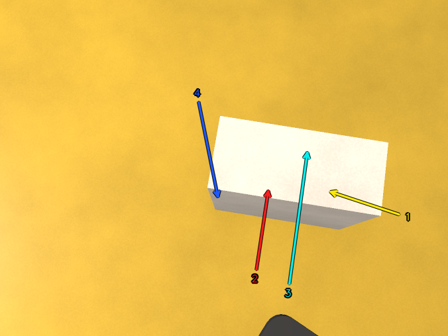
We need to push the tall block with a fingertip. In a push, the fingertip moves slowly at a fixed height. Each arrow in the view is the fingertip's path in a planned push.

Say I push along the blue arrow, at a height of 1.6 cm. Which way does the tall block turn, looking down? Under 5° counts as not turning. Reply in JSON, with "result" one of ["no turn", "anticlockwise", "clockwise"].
{"result": "anticlockwise"}
